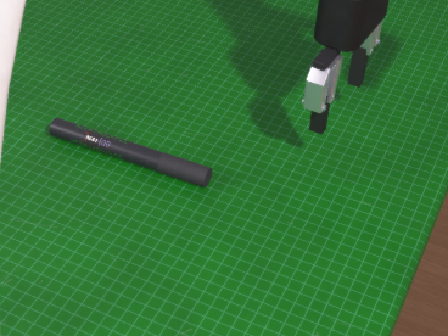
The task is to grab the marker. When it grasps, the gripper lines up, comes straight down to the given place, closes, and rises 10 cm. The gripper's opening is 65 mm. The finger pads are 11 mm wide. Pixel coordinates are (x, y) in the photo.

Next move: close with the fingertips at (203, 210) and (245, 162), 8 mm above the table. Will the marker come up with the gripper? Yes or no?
No
